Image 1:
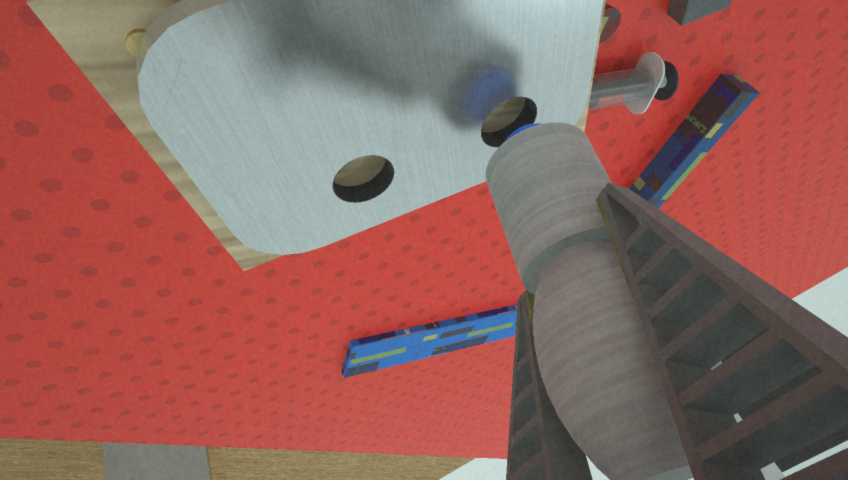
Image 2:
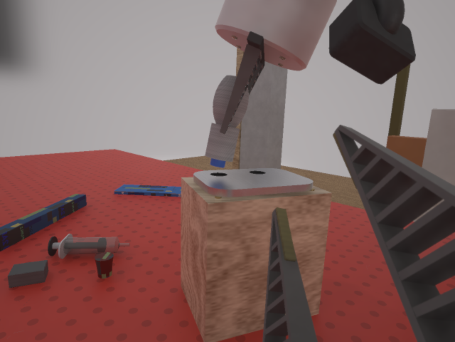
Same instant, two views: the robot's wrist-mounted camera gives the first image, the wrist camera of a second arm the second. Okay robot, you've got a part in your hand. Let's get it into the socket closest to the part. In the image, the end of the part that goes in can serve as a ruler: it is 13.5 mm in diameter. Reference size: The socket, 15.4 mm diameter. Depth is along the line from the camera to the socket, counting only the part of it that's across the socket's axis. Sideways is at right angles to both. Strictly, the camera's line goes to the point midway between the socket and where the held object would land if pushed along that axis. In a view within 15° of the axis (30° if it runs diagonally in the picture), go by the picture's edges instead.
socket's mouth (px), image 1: (509, 123)
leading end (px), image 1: (528, 143)
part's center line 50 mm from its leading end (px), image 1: (606, 321)
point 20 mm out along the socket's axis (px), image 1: (548, 176)
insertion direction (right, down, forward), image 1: [-0.37, -0.75, 0.55]
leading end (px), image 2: (217, 165)
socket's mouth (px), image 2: (218, 174)
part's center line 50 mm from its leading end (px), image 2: (228, 111)
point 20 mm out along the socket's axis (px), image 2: (219, 152)
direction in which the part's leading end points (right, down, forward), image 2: [-0.21, 0.97, 0.14]
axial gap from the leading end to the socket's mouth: 7.7 mm
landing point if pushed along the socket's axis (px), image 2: (217, 174)
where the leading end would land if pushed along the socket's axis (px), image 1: (513, 123)

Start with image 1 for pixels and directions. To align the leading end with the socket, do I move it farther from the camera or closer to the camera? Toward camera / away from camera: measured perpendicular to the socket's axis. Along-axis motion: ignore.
closer

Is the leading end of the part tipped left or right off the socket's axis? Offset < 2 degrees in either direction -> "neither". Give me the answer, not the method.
right

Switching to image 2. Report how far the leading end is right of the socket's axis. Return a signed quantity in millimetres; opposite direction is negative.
-1.6

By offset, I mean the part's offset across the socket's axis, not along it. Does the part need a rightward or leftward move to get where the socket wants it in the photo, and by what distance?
Rightward, 1.6 mm
